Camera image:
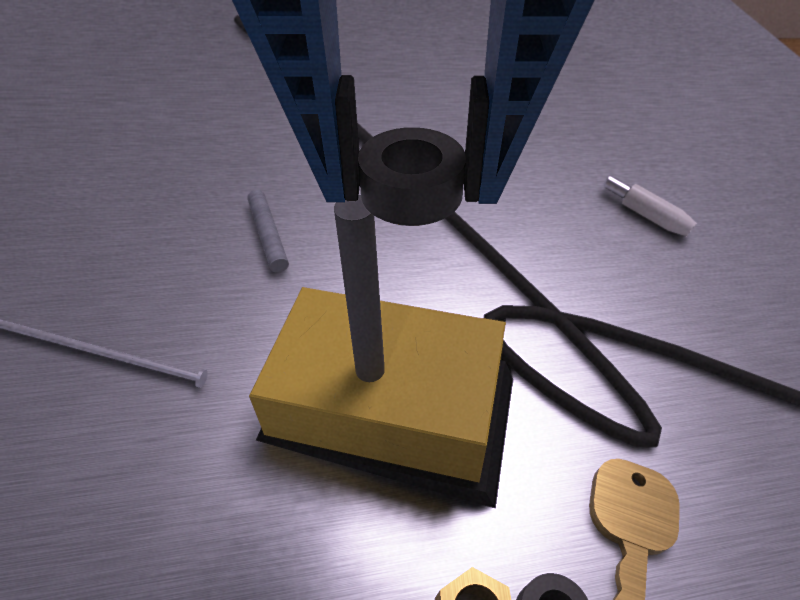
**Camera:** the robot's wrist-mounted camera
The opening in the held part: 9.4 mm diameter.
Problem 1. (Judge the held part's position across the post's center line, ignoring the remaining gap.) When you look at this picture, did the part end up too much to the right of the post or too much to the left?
right

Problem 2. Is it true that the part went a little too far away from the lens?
No
